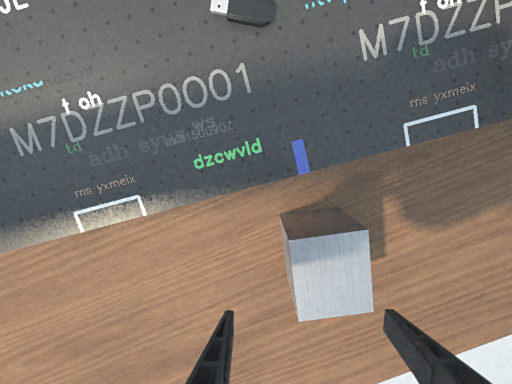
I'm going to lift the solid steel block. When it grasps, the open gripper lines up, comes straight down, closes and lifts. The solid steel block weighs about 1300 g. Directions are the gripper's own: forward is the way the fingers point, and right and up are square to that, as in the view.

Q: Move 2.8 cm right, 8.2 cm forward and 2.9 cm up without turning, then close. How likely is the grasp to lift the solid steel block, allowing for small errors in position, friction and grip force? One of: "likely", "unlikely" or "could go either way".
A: could go either way
